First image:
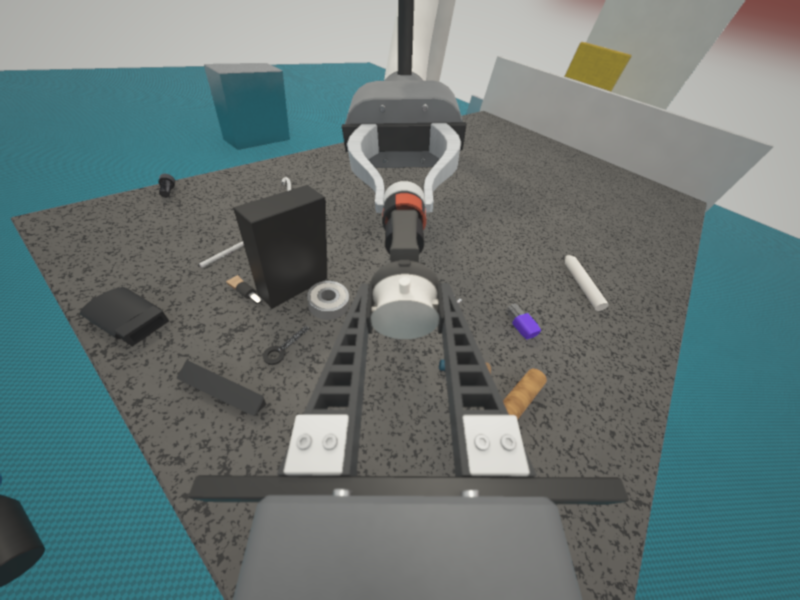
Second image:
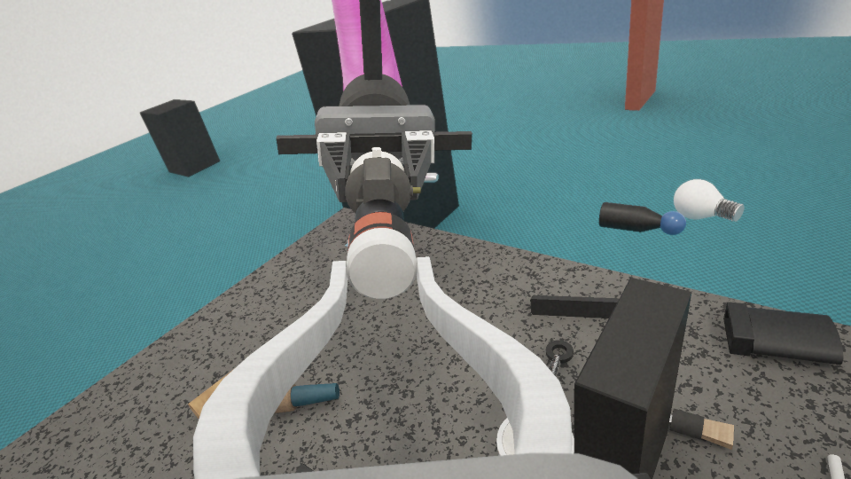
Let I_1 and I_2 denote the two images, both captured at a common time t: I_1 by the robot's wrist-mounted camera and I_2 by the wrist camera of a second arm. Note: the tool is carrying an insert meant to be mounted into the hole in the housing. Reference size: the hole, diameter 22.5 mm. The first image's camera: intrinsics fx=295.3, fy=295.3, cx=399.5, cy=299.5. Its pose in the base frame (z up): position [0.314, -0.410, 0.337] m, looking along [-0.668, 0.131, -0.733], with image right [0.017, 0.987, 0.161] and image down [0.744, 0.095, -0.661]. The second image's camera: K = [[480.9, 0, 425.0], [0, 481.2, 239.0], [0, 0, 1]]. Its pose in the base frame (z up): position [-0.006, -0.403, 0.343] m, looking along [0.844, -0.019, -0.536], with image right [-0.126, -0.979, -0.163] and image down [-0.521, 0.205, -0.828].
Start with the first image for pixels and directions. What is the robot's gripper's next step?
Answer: It's lined up and straight, so slide it straight in.
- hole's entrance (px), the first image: [404, 222]
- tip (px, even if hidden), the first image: [404, 228]
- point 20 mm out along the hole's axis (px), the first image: [404, 244]
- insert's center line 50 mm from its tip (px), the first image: [404, 294]
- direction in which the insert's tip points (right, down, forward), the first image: [0.01, -0.78, 0.63]
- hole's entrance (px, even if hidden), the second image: [380, 240]
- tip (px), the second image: [380, 233]
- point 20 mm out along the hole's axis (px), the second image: [379, 219]
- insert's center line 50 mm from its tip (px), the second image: [378, 188]
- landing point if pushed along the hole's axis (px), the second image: [380, 240]
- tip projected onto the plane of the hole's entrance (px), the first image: [404, 222]

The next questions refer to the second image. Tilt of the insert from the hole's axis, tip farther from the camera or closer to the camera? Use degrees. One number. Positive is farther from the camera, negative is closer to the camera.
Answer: -0.2
